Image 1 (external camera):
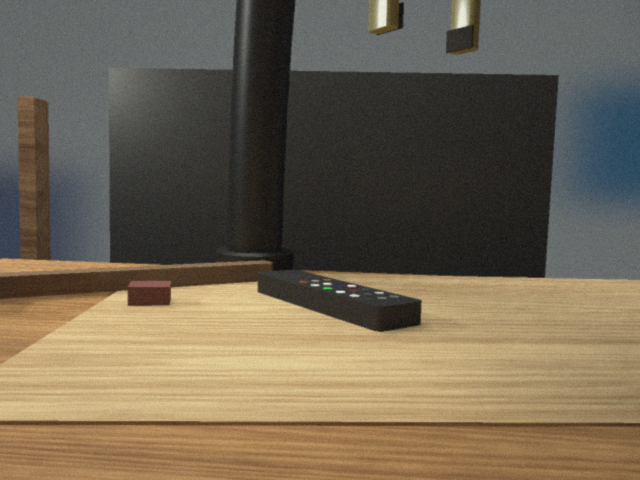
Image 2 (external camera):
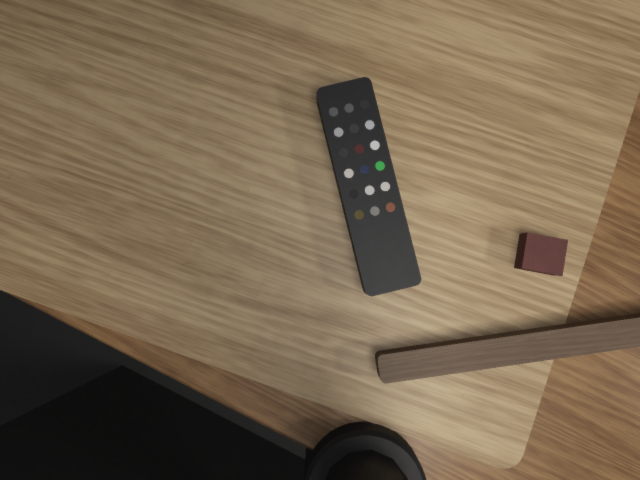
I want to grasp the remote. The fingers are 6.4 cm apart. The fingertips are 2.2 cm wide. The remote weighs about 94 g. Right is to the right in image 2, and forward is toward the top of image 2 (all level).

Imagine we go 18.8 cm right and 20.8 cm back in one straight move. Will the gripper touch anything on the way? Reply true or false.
false
